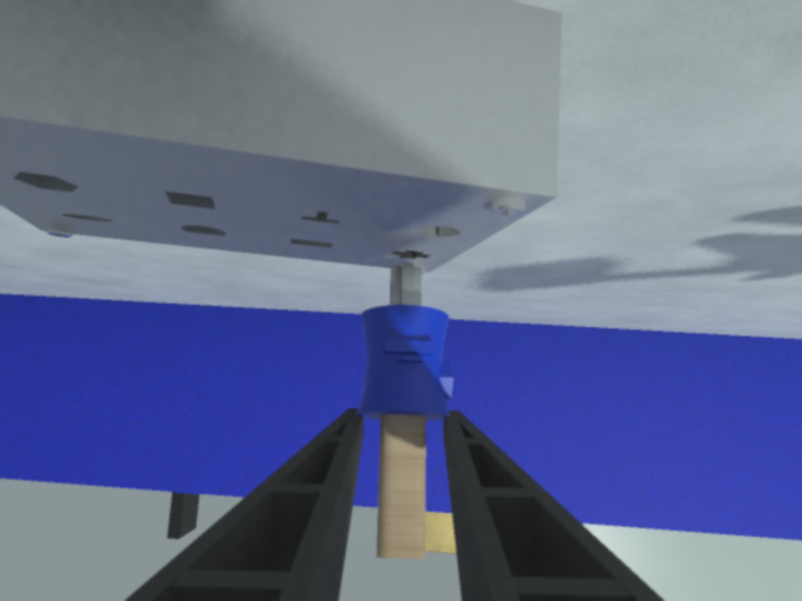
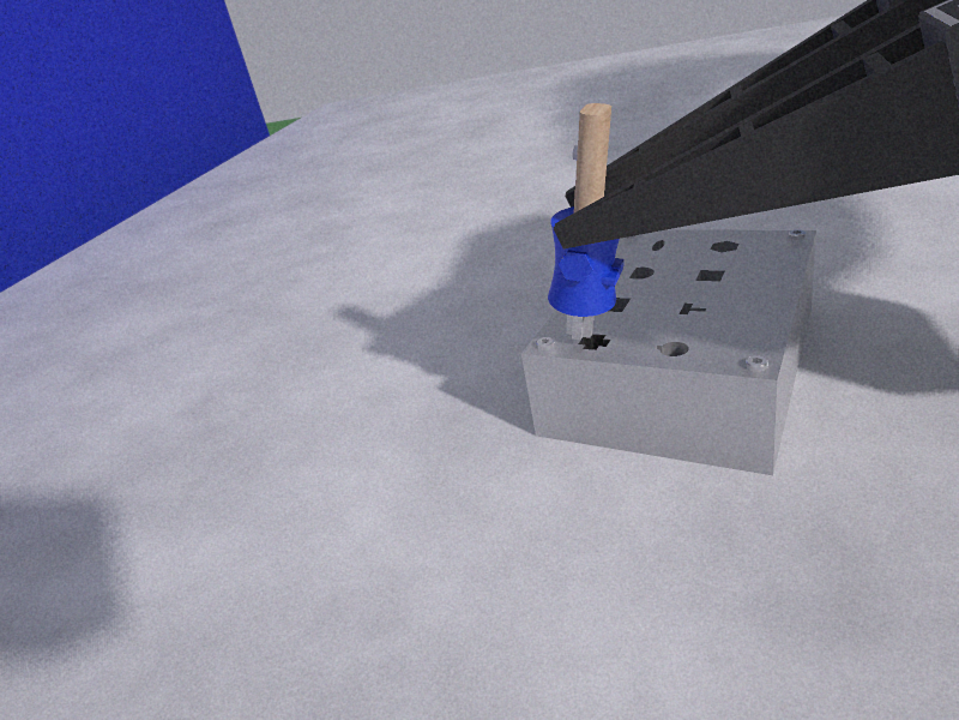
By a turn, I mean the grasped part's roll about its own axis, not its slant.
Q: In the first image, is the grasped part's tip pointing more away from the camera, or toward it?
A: away

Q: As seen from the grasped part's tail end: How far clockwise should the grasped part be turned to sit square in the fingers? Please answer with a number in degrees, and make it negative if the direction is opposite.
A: -8
